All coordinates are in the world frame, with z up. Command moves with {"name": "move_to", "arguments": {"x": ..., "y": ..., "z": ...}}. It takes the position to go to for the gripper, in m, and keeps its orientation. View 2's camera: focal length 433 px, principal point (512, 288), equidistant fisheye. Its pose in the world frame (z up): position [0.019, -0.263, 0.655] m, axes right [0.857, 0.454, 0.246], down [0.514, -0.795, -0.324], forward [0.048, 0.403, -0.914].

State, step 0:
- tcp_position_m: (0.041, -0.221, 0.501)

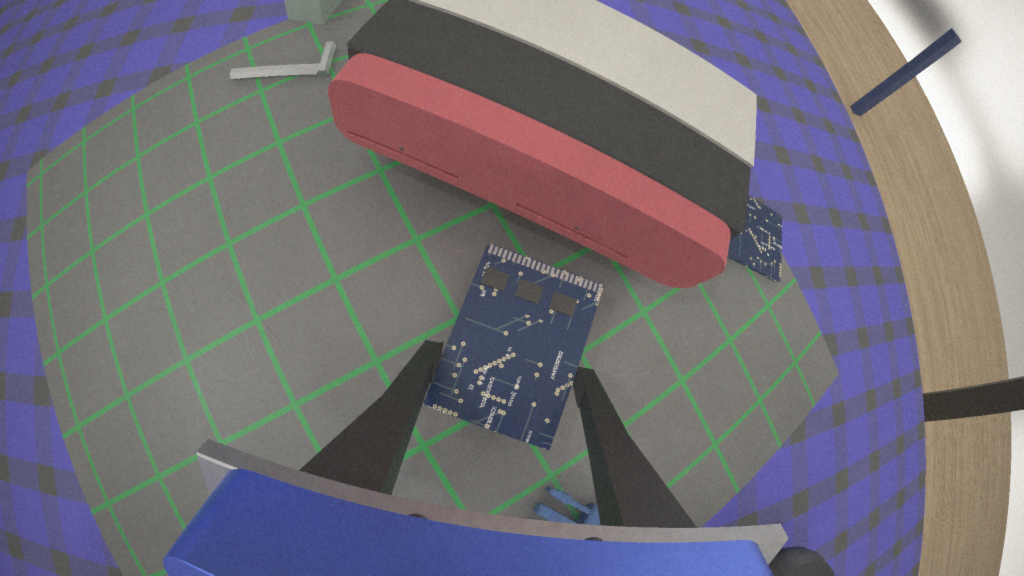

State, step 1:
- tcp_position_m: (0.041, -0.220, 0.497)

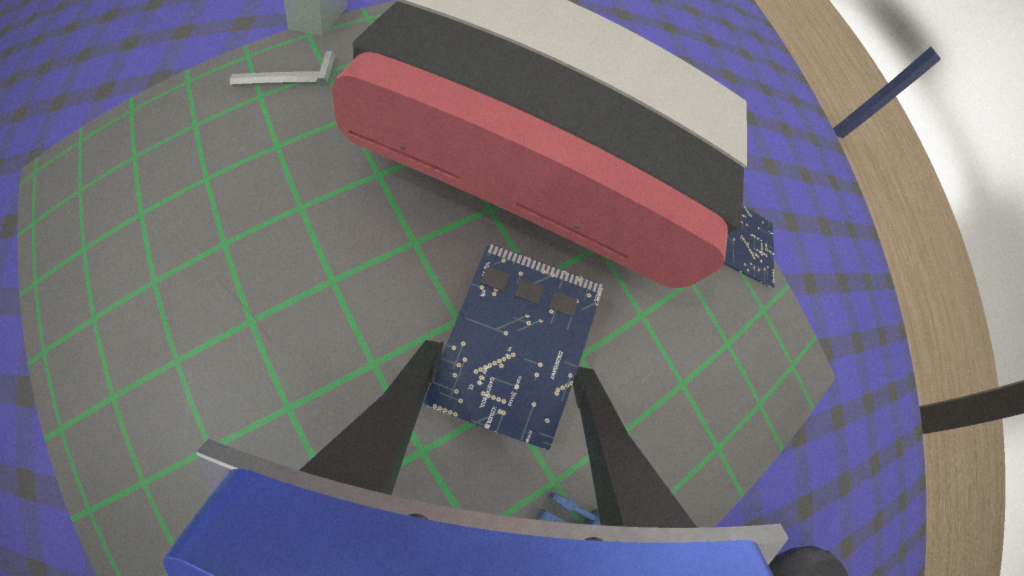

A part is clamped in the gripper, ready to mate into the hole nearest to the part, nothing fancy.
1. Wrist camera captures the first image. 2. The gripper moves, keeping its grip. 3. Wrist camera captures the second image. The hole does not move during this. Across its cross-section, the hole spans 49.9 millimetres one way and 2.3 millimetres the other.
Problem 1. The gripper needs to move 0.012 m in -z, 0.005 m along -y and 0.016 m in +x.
{"name": "move_to", "arguments": {"x": 0.057, "y": -0.225, "z": 0.485}}
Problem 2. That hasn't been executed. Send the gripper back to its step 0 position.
{"name": "move_to", "arguments": {"x": 0.041, "y": -0.221, "z": 0.501}}
